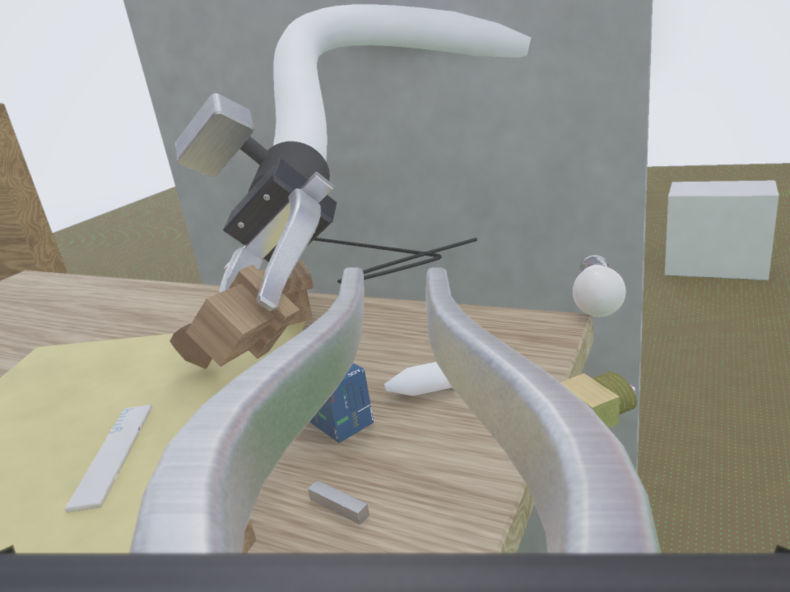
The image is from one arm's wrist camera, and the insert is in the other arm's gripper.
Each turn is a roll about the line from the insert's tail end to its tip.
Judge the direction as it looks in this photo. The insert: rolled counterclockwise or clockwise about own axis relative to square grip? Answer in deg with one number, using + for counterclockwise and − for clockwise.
10
